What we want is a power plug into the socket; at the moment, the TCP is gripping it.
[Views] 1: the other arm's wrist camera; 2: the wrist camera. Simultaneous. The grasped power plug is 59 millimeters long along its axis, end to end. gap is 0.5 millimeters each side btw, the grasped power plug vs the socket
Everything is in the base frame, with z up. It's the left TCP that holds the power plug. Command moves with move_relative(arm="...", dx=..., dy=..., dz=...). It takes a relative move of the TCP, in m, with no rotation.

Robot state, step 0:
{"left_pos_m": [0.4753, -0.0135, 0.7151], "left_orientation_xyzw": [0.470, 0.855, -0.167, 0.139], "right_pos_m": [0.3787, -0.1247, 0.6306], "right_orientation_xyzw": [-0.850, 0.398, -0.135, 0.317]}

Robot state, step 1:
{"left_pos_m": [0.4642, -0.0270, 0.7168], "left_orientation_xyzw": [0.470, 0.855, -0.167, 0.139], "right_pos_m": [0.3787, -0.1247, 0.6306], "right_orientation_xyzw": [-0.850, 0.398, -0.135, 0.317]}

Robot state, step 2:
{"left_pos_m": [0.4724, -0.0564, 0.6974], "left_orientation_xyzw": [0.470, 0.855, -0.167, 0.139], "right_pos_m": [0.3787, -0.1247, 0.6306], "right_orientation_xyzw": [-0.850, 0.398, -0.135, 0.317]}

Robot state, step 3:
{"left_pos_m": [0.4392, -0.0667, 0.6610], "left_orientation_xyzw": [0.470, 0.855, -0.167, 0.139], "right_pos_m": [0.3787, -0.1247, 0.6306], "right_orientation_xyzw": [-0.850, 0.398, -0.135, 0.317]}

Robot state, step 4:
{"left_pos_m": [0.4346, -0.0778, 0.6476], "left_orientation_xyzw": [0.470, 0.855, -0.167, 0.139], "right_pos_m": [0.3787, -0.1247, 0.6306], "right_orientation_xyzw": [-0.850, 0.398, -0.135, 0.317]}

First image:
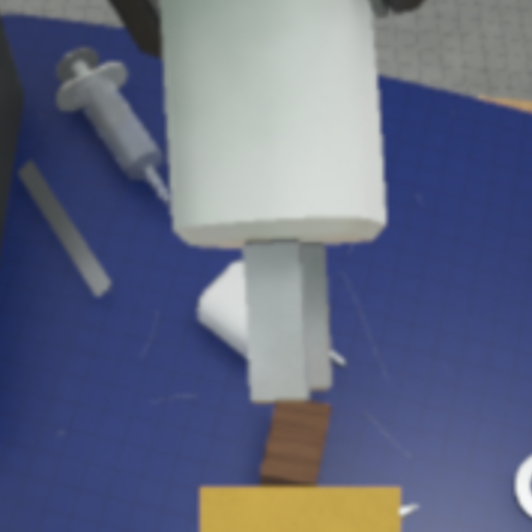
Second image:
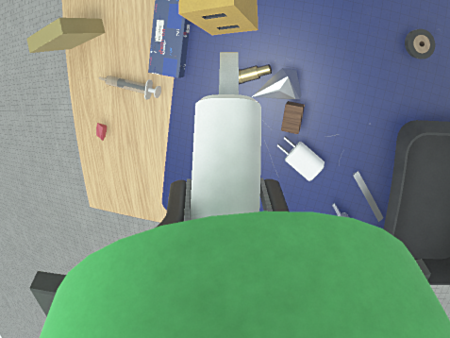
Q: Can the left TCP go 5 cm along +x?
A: move_relative(arm="left", dx=0.0500, dy=0.0000, dz=0.0000)
